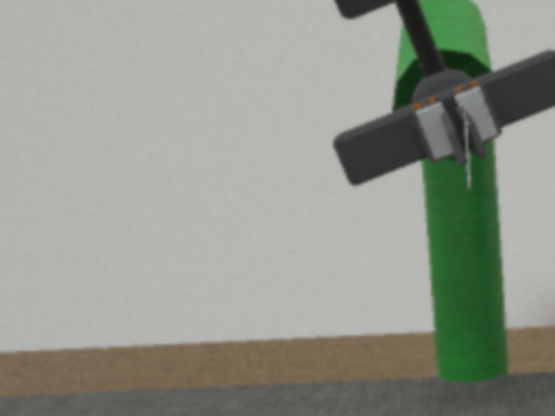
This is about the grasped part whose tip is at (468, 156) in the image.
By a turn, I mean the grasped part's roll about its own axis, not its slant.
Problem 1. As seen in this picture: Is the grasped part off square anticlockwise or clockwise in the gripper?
Clockwise
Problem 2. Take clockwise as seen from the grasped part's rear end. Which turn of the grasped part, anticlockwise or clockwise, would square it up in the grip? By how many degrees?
Clockwise, 18.8°
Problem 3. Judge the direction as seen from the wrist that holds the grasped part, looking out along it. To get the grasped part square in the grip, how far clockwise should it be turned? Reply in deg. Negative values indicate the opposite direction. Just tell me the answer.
18.8
